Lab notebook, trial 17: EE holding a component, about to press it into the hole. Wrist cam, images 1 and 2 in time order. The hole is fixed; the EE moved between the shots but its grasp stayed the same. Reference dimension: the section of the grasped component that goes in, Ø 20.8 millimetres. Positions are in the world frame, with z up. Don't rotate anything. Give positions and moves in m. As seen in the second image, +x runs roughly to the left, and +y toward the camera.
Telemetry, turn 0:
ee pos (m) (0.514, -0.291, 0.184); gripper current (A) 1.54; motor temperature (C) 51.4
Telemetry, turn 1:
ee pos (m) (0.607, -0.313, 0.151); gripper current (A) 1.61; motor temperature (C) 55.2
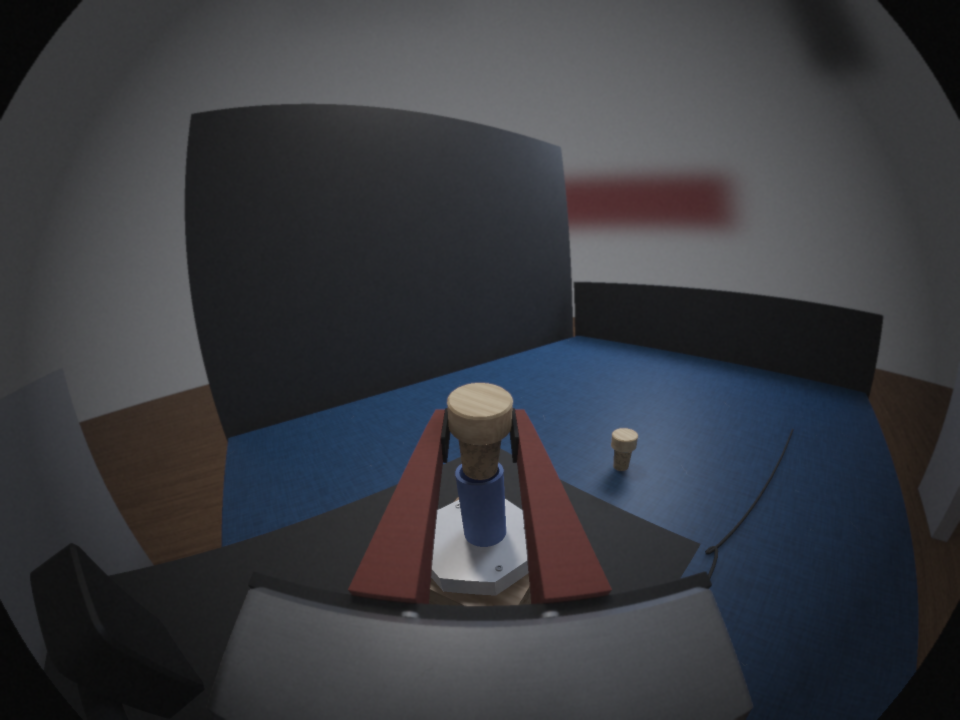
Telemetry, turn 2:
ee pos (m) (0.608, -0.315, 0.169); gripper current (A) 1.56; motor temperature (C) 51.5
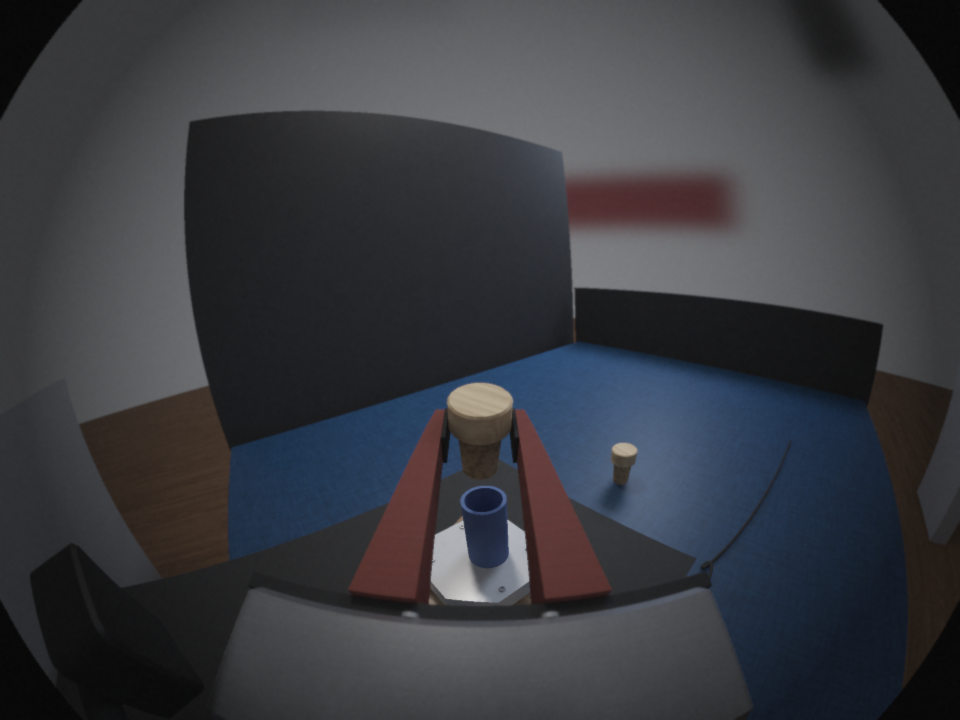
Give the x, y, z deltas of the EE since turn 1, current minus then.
(0.001, -0.002, 0.018)

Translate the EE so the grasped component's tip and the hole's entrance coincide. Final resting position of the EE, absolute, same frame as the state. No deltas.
(0.608, -0.314, 0.148)

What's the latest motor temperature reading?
51.5 C

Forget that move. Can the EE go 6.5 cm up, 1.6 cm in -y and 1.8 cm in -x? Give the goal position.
(0.590, -0.331, 0.234)
